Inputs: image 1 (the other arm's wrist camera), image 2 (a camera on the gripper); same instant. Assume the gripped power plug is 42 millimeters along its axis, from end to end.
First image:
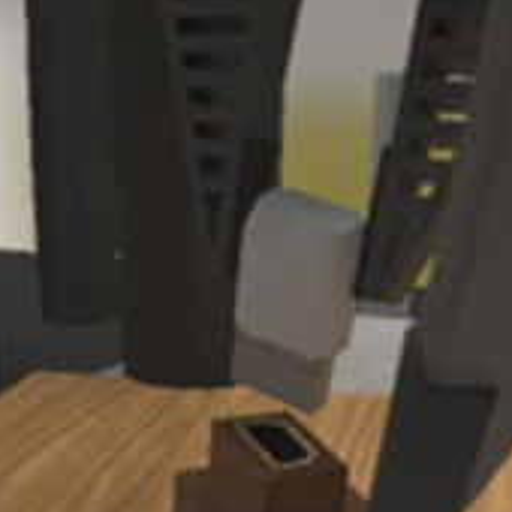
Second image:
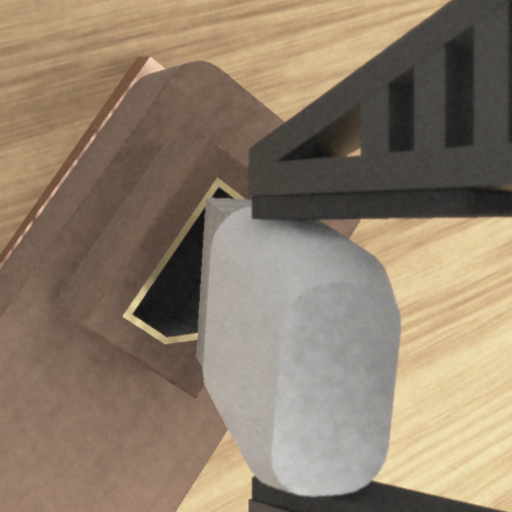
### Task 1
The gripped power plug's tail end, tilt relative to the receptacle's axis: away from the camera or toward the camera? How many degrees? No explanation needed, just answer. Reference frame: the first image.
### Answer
toward, 12 degrees
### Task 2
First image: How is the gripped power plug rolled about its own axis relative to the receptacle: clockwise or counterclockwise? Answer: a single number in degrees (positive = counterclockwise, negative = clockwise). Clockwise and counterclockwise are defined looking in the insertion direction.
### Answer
34
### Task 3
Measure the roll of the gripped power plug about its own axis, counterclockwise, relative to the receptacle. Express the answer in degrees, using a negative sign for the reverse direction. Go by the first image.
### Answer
34
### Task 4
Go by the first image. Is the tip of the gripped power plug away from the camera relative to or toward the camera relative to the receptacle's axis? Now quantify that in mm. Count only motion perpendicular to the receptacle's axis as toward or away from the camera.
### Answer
0.0 mm
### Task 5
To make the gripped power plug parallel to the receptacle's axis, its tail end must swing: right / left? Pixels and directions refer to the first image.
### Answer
left
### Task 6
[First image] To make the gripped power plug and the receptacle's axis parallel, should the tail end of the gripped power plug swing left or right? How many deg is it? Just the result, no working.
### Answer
left, 3 degrees
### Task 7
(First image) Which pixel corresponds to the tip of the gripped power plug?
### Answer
(282, 388)
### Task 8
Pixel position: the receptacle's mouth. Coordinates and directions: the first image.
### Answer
(278, 441)
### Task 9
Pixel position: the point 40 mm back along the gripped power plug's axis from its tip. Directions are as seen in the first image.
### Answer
(308, 220)
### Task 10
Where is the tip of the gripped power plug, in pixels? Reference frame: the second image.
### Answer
(237, 278)
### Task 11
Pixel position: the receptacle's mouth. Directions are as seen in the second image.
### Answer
(203, 269)
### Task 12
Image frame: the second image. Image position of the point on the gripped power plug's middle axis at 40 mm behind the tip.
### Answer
(329, 382)
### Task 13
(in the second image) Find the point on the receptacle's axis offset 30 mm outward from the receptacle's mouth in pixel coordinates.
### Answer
(289, 293)
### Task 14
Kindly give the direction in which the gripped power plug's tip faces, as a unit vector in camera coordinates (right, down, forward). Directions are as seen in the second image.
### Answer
[-0.31, -0.21, 0.93]
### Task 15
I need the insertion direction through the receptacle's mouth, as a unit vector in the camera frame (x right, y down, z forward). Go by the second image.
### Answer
[-0.45, -0.06, 0.89]
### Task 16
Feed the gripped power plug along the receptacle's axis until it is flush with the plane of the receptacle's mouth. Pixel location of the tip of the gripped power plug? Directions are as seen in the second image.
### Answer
(203, 269)
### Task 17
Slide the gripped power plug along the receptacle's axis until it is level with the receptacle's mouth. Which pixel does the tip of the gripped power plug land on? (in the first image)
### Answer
(278, 441)
